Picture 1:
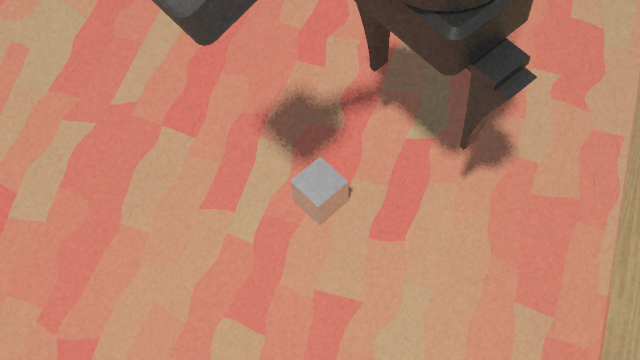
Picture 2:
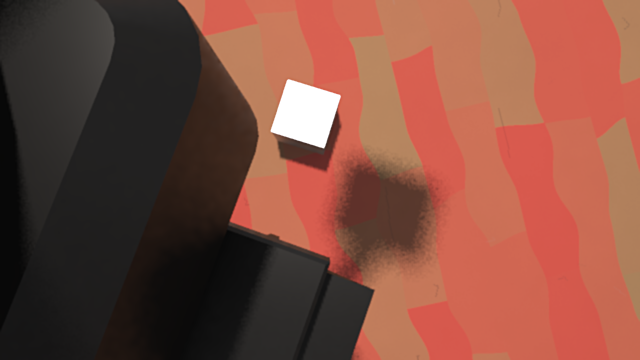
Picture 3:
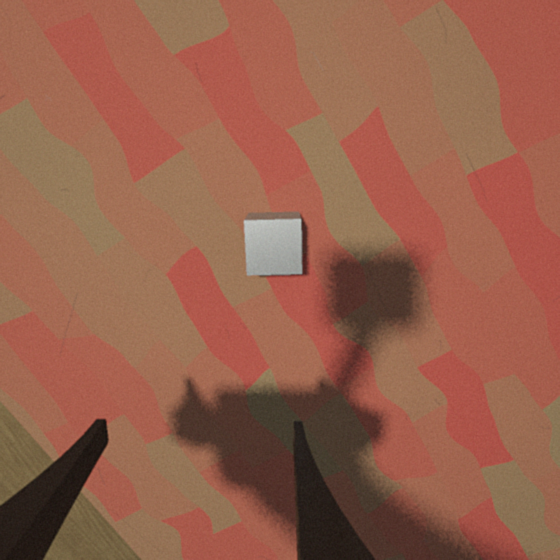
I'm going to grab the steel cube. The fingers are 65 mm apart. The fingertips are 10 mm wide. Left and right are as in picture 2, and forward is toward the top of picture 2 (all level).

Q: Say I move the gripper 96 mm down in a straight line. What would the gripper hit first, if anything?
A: The table
